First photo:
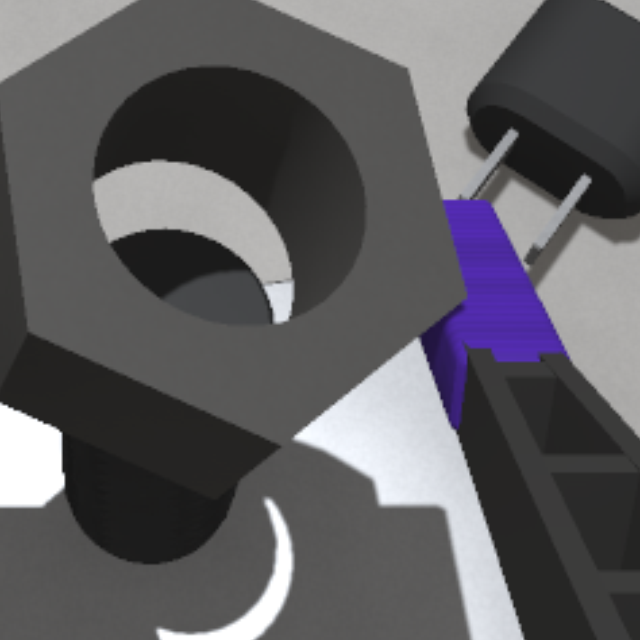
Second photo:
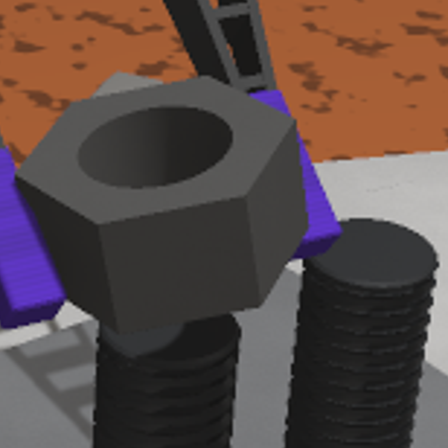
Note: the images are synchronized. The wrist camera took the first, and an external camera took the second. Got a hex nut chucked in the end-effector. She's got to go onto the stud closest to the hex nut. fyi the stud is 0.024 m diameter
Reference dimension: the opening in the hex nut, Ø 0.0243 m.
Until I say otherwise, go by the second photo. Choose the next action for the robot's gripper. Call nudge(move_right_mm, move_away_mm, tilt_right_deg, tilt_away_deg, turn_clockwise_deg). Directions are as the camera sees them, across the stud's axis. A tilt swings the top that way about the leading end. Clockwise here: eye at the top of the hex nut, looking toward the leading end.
nudge(0.1, 0.1, 11, 3, 0)
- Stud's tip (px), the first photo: (166, 324)
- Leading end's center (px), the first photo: (174, 273)
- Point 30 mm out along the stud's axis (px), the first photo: (182, 194)
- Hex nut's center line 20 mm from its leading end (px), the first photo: (230, 192)
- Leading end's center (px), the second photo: (173, 256)
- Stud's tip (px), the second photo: (169, 323)
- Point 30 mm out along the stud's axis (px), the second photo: (180, 161)
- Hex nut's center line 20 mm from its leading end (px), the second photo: (155, 148)
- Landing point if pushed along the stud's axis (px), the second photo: (169, 324)
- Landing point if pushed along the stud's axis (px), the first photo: (168, 324)
